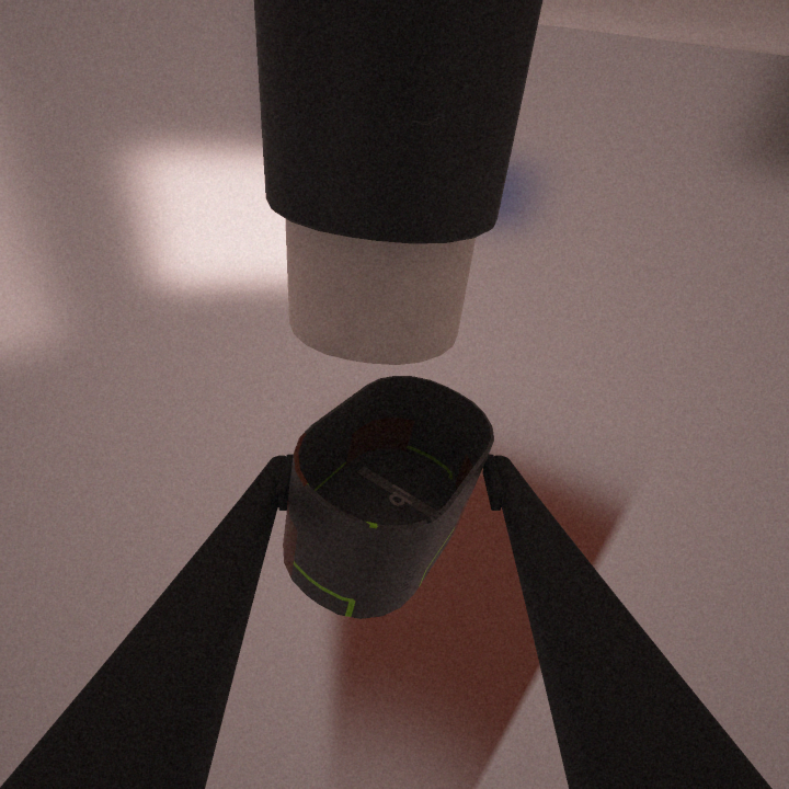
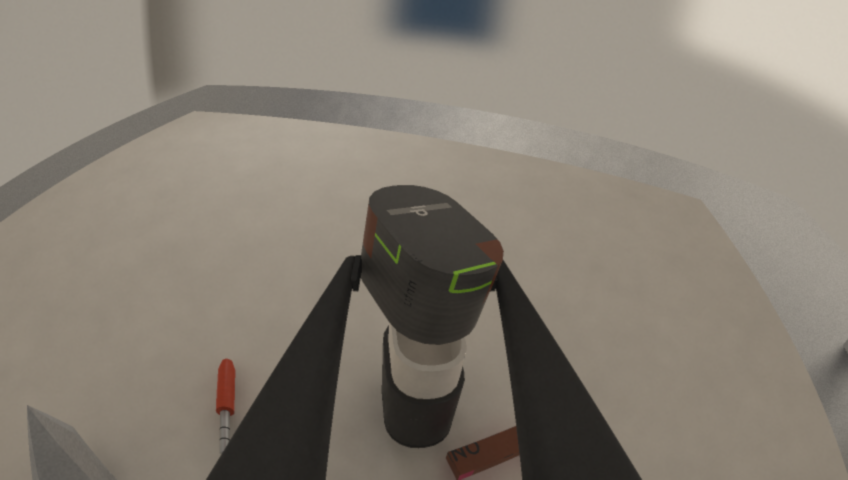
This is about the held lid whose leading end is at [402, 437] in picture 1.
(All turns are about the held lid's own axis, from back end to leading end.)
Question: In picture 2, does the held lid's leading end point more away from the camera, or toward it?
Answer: away
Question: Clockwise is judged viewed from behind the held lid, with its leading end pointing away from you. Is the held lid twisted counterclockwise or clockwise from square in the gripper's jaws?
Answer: counterclockwise
